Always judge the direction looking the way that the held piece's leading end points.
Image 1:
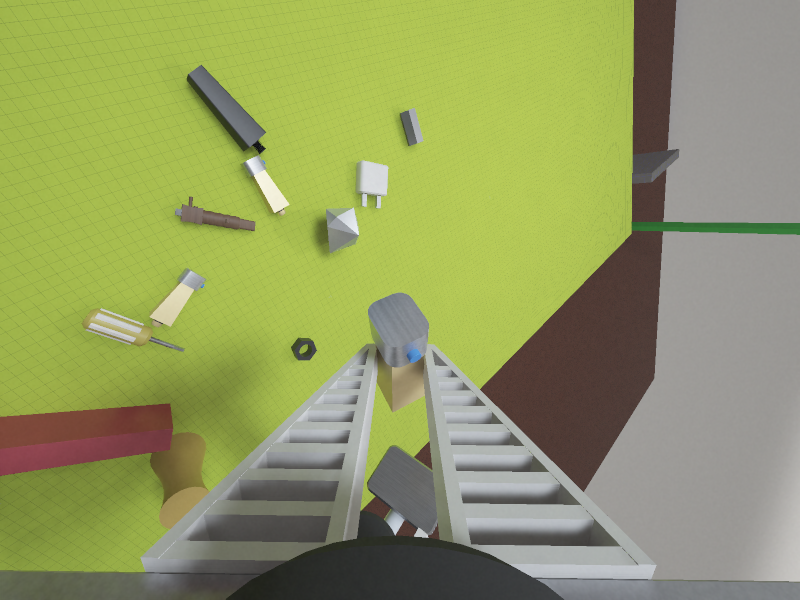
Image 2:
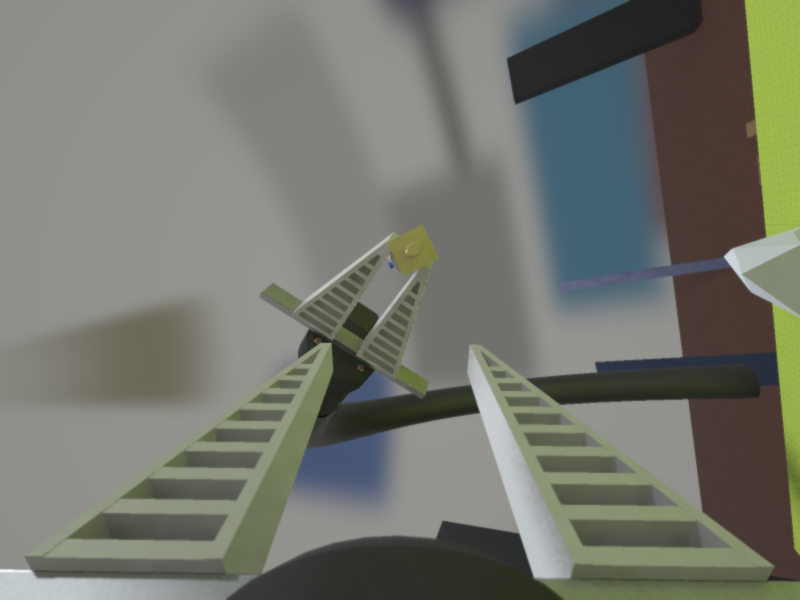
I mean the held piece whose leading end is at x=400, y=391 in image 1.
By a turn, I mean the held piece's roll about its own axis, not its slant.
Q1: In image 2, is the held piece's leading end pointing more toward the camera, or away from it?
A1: Toward
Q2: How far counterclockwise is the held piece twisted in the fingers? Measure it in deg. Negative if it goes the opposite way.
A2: +29
